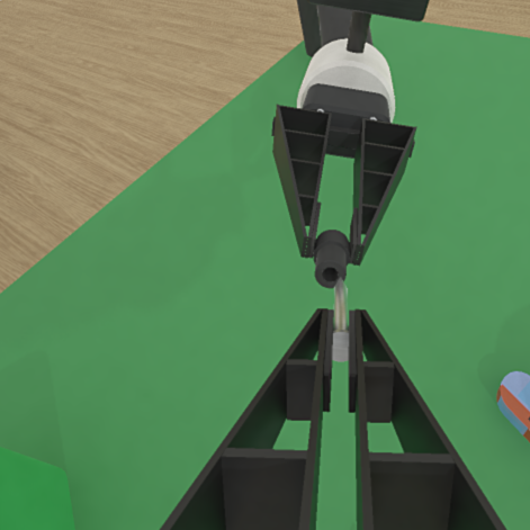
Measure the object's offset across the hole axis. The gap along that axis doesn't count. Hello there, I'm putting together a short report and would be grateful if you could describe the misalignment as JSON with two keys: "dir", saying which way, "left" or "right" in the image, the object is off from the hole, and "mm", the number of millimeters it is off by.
{"dir": "right", "mm": 3.9}
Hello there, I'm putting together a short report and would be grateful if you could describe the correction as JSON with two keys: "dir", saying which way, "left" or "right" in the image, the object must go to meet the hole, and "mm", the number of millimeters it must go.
{"dir": "left", "mm": 3.9}
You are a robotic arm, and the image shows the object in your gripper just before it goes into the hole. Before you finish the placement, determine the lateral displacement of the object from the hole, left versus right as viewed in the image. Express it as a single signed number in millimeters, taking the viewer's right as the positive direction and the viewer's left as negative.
+3.9 mm
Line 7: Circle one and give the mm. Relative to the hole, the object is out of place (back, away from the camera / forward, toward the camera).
Forward, toward the camera, 3.6 mm
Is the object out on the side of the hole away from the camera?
No
